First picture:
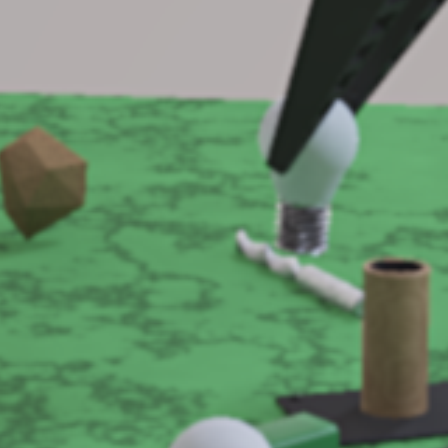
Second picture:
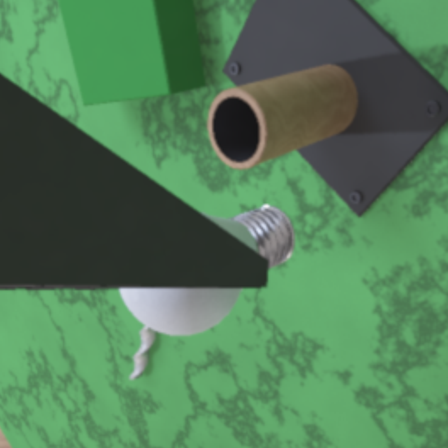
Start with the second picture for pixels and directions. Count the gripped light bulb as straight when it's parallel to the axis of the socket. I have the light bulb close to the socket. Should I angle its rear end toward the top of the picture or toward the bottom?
Bottom

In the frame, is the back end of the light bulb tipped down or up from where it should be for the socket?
up

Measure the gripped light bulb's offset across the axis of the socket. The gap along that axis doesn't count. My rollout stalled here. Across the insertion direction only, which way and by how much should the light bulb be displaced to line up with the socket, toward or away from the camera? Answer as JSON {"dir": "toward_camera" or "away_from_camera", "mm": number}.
{"dir": "away_from_camera", "mm": 4}

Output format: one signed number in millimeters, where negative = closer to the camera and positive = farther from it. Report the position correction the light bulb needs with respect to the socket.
4

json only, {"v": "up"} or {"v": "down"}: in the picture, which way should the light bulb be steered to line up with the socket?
{"v": "up"}
